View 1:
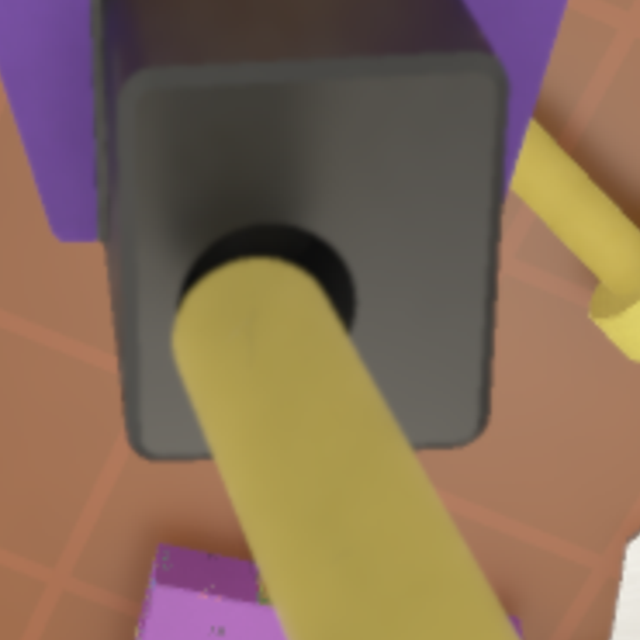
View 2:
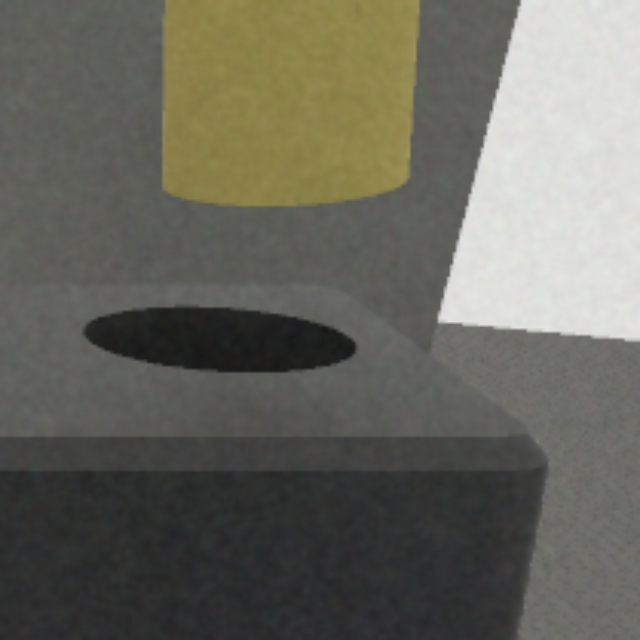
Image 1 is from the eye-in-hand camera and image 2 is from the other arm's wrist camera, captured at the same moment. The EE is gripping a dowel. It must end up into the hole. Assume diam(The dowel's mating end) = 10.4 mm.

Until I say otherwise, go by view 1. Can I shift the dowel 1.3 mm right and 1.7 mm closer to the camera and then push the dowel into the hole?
Not yet. That move goes the wrong way. Swing the dowel's tail end 5° left, pivoting on its tip. Shift the dowel 1.3 mm right and 1.7 mm farther from the camera. Then push it straight in.
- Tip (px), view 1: x=252, y=335
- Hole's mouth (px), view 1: x=266, y=307
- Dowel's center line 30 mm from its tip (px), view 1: x=355, y=550
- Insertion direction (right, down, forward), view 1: [-0.01, -0.51, 0.86]
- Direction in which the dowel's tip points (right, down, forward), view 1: [-0.10, -0.49, 0.87]
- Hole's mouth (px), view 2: x=218, y=337
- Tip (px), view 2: x=283, y=179
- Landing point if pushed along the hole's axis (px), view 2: x=262, y=345
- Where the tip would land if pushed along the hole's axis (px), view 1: x=241, y=291

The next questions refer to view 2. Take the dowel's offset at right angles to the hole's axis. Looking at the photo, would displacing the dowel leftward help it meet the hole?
Yes
